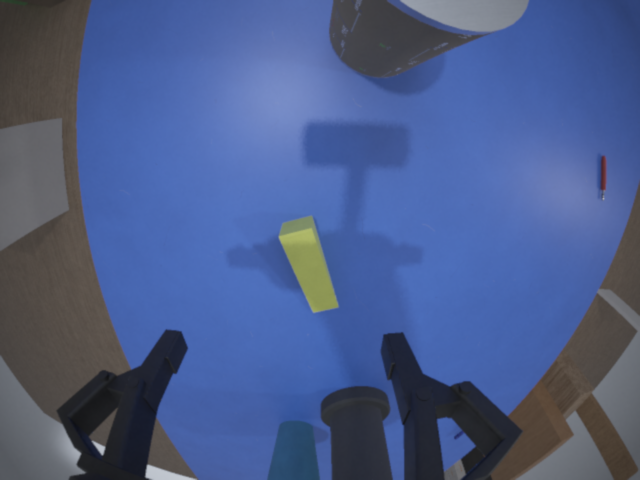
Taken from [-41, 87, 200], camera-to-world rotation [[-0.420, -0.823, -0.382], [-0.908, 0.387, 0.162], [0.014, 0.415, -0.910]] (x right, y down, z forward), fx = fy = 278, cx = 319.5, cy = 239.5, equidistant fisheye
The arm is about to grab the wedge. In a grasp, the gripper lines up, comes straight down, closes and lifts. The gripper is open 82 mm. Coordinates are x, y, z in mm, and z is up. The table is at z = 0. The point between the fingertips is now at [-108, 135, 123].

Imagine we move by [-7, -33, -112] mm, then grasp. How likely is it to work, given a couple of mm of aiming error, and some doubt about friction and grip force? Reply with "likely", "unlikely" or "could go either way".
unlikely

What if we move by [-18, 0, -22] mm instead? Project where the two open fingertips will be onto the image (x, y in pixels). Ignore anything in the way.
[221, 334] and [384, 334]

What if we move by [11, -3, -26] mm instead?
[194, 284] and [369, 283]
